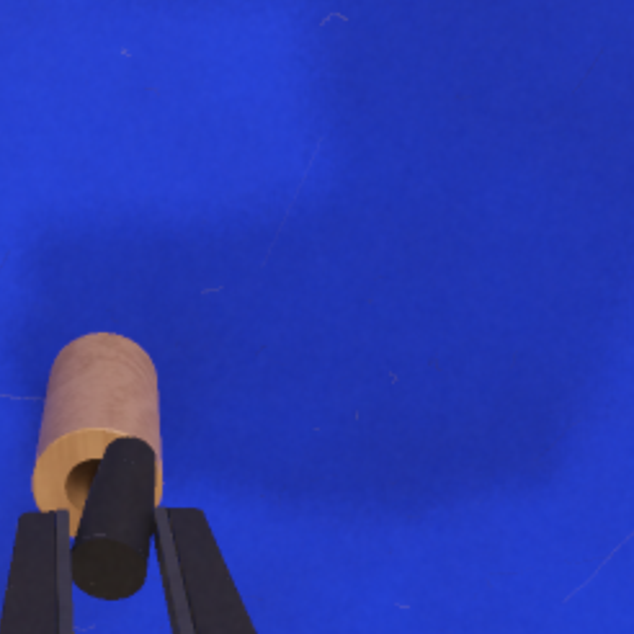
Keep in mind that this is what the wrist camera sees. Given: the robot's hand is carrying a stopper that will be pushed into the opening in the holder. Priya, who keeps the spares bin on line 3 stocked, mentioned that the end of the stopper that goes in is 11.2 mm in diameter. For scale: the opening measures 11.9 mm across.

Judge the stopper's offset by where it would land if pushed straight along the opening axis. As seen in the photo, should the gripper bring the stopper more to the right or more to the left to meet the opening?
It should bring it more to the left.
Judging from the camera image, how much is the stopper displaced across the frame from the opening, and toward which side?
5.6 mm toward the right
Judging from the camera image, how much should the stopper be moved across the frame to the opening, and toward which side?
5.6 mm toward the left
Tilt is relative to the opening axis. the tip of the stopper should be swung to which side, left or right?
left
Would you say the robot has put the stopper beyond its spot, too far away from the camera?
No
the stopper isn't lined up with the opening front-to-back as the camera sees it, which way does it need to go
back, away from the camera
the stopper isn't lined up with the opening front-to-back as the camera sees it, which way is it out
forward, toward the camera
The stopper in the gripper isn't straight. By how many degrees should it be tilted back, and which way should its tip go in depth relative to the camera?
7°, tip away from the camera
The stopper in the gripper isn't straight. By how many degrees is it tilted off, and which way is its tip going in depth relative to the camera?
7°, tip toward the camera
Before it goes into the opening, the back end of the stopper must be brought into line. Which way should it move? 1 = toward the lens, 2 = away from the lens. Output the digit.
1
